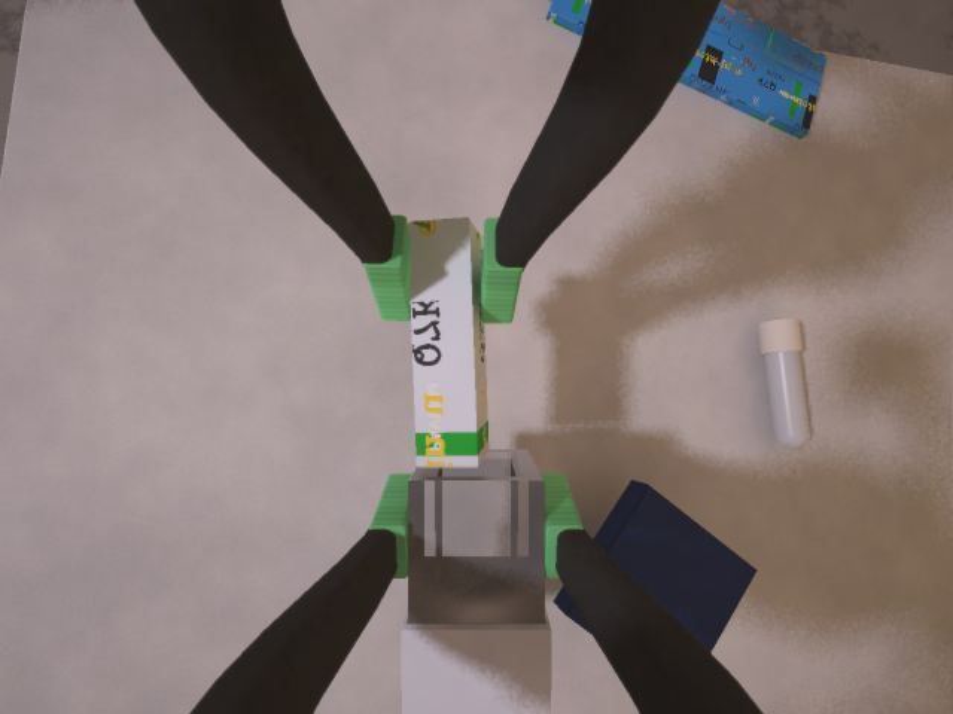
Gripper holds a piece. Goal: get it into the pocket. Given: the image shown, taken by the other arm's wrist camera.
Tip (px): x=455, y=458
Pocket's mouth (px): x=476, y=463
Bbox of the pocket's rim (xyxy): [435, 453, 517, 474]
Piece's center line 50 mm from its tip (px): x=449, y=289
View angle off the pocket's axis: 77°
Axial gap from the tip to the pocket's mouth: 2 mm
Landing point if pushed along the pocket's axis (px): x=455, y=465
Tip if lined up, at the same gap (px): x=476, y=456
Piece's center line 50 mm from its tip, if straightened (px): x=455, y=288
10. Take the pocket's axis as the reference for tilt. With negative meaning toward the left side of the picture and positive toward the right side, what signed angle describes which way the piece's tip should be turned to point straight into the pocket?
-2°
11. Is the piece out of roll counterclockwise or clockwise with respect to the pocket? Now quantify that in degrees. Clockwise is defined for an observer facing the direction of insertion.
Clockwise, 9°
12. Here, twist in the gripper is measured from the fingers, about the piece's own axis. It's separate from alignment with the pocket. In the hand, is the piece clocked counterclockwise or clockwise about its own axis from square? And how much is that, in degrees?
Clockwise, 9°
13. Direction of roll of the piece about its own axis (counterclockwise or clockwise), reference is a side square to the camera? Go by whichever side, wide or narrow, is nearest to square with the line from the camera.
Clockwise
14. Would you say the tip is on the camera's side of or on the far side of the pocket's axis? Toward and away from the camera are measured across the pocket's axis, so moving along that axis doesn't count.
Camera's side
